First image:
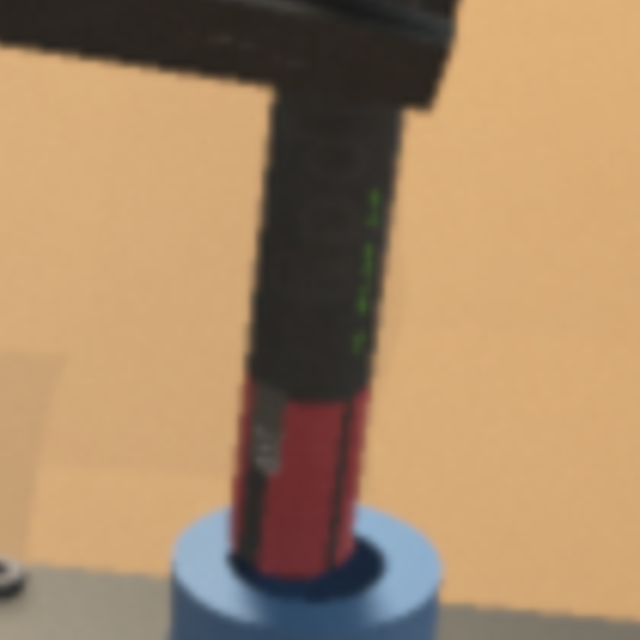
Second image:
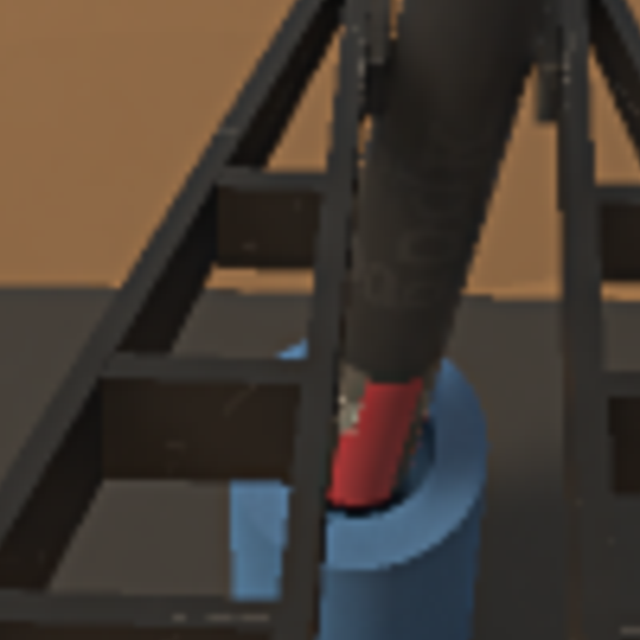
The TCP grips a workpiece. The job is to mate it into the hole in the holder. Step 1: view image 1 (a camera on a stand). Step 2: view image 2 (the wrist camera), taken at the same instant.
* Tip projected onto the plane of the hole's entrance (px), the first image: (288, 556)
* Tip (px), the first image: (288, 548)
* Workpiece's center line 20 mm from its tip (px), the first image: (309, 359)
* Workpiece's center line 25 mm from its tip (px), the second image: (397, 286)
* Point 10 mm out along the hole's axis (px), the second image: (361, 383)
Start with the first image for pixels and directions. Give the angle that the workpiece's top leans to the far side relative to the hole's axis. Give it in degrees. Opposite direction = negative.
-8
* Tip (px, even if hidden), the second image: (350, 456)
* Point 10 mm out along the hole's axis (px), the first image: (313, 460)
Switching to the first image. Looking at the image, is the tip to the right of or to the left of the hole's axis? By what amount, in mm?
1.6 mm left
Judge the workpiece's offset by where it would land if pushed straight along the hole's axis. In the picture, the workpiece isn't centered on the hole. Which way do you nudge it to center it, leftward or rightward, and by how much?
Rightward, 1.6 mm
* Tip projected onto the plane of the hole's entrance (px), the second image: (350, 461)
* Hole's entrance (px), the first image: (306, 561)
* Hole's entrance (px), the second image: (359, 444)
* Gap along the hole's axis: 0.8 mm
